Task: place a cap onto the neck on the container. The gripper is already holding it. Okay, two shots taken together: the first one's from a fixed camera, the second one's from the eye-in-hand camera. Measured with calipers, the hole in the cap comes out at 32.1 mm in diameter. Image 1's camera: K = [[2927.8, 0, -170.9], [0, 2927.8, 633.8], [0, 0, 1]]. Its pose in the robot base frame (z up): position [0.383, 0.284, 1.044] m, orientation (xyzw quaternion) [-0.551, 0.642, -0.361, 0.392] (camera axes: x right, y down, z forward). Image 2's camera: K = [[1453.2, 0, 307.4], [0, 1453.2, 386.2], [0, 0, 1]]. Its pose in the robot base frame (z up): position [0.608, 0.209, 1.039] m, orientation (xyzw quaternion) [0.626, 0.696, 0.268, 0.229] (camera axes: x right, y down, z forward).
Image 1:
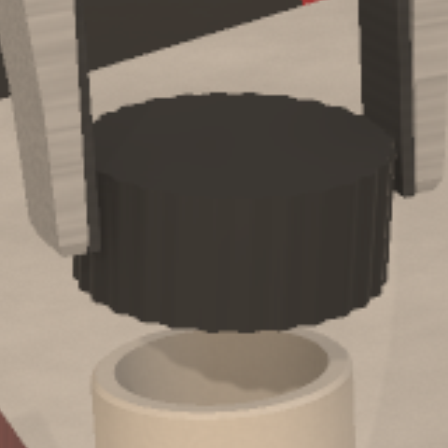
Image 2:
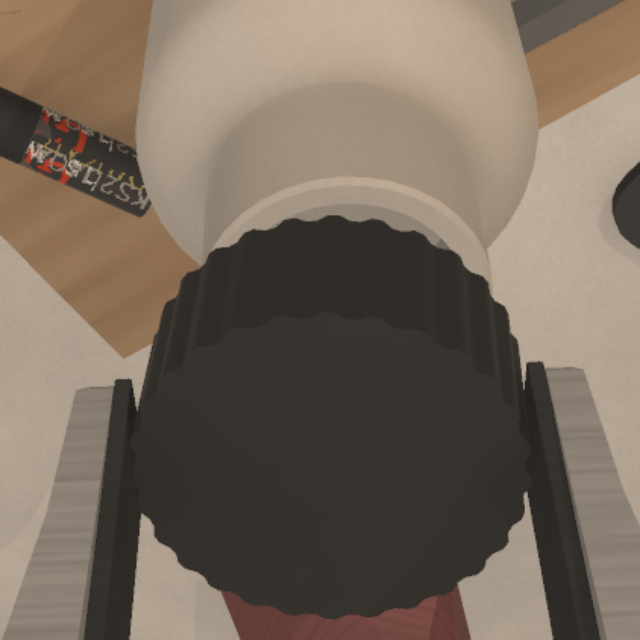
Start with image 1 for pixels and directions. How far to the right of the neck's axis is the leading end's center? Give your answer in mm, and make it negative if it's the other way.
1.5
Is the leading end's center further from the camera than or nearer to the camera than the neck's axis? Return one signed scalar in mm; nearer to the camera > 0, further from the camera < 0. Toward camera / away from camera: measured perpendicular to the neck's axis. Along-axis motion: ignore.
-0.3
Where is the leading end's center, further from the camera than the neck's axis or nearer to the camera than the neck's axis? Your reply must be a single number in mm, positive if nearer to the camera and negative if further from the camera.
-0.3
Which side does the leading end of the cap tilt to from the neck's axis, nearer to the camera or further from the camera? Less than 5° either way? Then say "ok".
ok
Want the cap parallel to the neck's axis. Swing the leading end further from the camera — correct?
no
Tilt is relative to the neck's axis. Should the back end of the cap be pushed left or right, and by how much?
Left, 4.6°
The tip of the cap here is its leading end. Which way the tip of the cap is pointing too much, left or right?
It points too much to the left.
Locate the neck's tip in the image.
(220, 365)
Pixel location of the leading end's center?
(229, 272)
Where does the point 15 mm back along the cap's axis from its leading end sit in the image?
(234, 146)
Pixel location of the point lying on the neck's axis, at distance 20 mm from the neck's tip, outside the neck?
(212, 199)
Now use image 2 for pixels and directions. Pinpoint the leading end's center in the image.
(335, 374)
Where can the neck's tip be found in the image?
(346, 304)
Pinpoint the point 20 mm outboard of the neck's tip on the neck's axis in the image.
(354, 437)
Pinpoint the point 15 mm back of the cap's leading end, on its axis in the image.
(329, 475)
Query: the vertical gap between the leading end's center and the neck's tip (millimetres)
11.1 mm
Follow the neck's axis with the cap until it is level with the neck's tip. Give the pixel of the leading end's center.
(331, 303)
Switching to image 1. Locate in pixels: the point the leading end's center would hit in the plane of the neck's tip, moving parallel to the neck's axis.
(233, 363)
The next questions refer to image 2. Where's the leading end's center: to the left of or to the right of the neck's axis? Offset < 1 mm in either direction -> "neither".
left
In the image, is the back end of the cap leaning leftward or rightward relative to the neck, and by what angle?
Leftward, 3.4°
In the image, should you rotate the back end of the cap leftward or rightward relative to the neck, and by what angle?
Rightward, 3.4°
